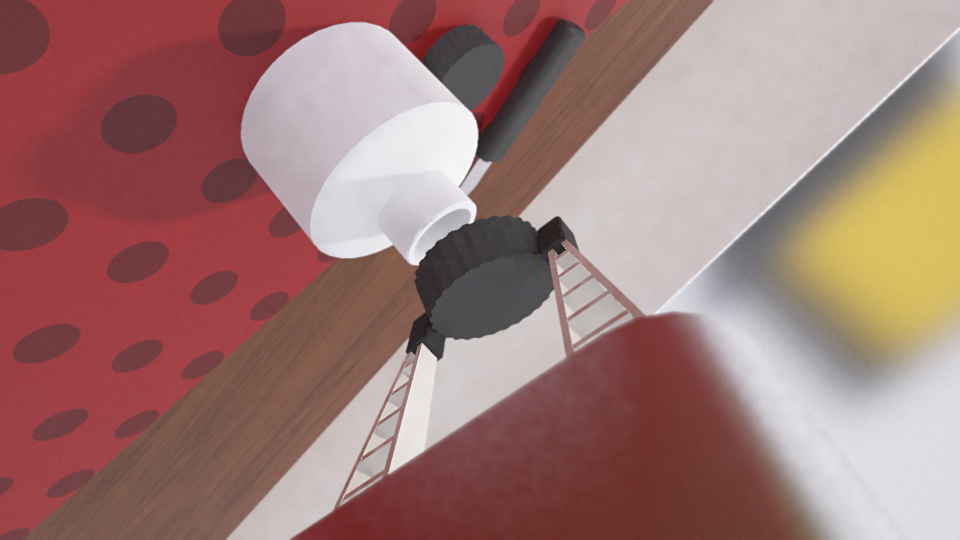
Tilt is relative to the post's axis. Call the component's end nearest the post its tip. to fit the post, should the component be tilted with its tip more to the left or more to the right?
left

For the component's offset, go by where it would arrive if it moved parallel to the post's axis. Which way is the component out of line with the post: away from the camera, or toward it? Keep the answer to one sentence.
It is out of line toward the camera.

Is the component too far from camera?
No

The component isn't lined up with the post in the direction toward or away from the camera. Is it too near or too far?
Too near

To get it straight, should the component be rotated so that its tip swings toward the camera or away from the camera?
Toward the camera

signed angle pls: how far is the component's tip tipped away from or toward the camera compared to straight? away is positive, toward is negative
+15.6°

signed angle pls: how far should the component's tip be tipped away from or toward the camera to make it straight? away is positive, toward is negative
-15.6°
